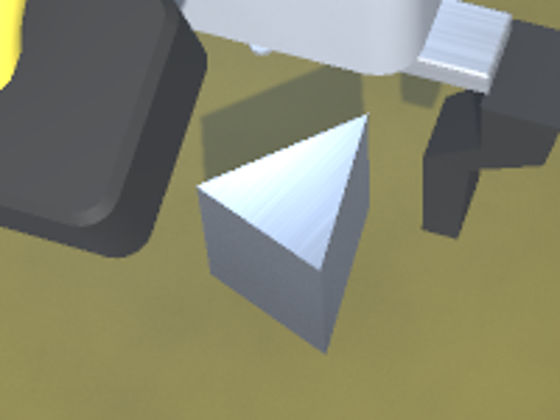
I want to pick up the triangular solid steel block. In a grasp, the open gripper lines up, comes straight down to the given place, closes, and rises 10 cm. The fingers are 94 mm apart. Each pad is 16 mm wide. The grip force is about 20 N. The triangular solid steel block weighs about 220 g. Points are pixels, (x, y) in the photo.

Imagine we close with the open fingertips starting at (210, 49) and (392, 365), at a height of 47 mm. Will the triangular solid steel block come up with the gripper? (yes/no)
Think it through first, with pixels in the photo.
Way in: clear.
Between the pads: nothing. They close 7 mm short of it.
Answer: no
